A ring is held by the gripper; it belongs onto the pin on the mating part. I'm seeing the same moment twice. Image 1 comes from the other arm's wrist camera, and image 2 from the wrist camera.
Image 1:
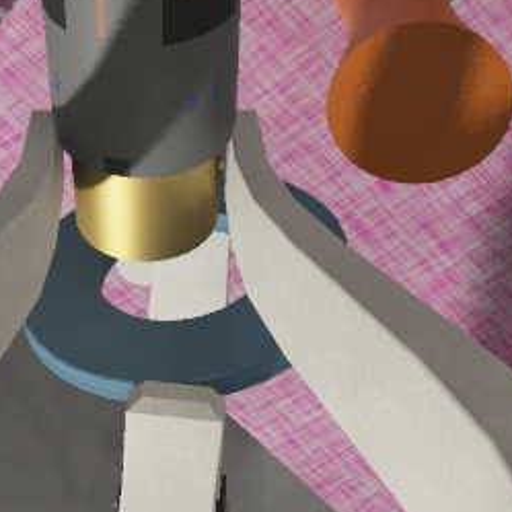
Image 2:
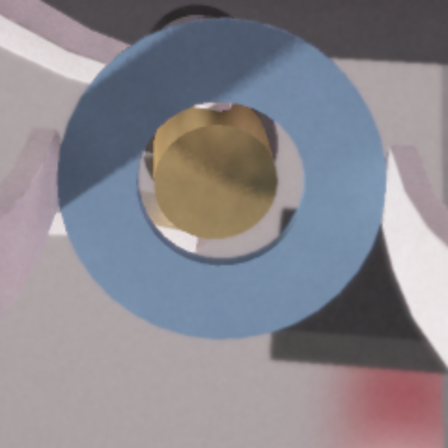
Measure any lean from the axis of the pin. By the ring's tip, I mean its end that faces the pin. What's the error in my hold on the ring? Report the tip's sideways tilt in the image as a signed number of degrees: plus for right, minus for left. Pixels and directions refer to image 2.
3°

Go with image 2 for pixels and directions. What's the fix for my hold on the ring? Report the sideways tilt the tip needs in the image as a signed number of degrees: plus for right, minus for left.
-3°

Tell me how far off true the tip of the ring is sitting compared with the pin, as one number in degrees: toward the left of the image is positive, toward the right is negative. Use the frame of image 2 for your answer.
-3°

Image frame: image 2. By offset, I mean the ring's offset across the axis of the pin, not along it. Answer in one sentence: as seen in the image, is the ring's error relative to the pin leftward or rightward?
Its error is rightward.

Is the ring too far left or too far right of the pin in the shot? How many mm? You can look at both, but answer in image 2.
Right, 0.9 mm

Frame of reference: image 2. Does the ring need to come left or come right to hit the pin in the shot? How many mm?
Left, 0.9 mm

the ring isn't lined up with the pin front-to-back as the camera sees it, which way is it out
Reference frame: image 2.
forward, toward the camera

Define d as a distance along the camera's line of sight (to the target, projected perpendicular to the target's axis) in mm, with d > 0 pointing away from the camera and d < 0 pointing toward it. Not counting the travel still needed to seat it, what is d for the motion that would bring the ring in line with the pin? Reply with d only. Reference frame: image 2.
5.1

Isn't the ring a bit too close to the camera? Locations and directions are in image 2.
Yes

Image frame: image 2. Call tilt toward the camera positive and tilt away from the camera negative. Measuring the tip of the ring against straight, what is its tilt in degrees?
-10°

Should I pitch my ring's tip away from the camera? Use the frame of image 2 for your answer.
No.

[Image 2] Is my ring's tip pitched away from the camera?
Yes.
